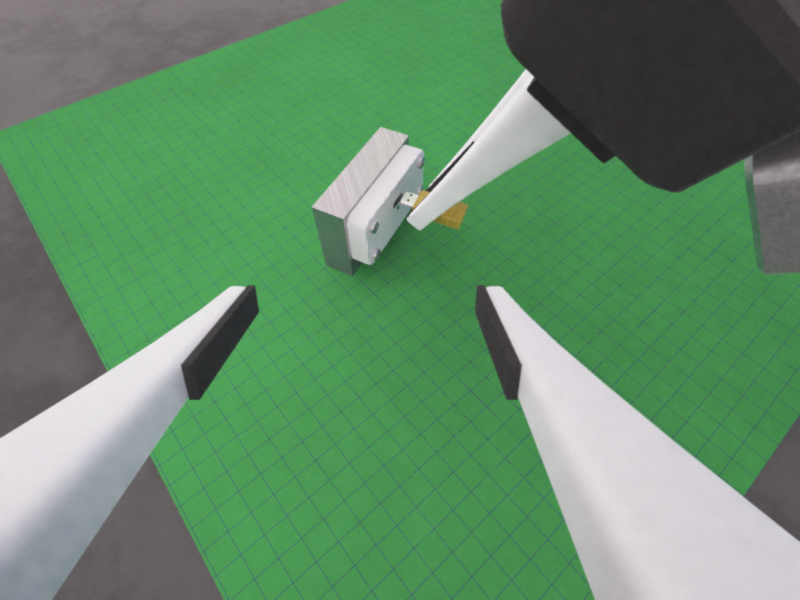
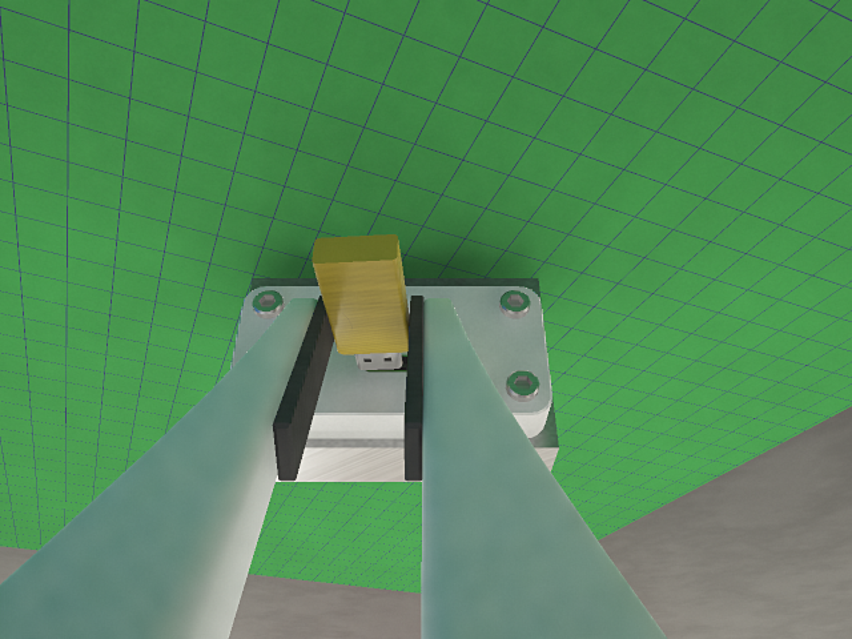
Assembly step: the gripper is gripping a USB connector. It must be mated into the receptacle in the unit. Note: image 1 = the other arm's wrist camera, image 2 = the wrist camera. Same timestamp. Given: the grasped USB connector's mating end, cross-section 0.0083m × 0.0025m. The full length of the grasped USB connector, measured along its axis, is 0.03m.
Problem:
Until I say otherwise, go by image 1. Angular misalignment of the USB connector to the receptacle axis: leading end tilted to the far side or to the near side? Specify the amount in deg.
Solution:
5 degrees to the near side
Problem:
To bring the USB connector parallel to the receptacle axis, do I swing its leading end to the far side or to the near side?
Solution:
far side
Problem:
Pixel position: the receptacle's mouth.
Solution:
[397, 200]
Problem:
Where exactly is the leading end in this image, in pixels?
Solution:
[403, 197]
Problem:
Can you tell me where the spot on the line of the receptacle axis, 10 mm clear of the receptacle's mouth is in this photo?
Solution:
[416, 207]
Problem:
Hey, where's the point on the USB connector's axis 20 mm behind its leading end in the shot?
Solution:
[442, 210]
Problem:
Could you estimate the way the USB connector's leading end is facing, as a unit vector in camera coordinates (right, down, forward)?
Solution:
[-0.92, -0.34, 0.18]
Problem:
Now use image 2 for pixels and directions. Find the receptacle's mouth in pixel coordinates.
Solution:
[388, 363]
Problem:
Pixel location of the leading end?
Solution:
[380, 364]
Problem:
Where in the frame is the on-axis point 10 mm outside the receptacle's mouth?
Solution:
[385, 333]
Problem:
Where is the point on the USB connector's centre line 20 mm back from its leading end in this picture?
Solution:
[364, 293]
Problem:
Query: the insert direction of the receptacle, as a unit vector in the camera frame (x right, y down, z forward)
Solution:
[0.00, 0.59, 0.81]
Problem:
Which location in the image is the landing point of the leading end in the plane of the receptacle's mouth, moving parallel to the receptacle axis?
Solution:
[380, 371]
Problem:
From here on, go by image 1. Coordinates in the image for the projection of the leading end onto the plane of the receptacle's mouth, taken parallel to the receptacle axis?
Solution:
[398, 196]
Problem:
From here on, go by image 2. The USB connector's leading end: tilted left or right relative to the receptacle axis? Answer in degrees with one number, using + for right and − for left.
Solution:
4
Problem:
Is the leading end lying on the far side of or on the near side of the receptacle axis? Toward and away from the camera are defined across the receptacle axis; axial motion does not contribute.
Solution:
near side
